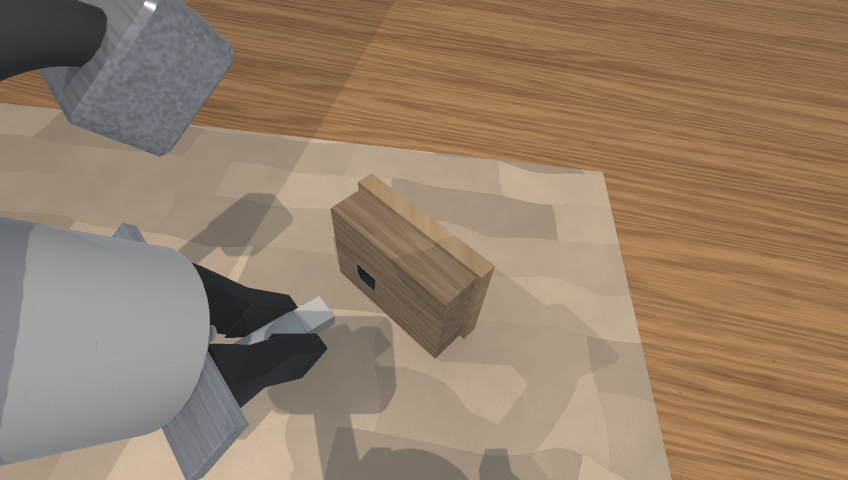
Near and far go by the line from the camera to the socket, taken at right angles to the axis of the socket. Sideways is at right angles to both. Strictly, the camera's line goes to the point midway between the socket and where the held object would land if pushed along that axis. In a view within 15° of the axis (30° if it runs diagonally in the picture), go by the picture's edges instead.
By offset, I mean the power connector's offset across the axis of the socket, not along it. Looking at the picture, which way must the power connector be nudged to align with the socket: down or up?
Up
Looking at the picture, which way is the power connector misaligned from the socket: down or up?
Down
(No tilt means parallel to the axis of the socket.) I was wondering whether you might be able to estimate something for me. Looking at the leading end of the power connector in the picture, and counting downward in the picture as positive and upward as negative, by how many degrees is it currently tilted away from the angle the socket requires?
+7°
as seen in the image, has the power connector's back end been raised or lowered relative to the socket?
it's been raised.
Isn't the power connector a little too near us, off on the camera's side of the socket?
Yes
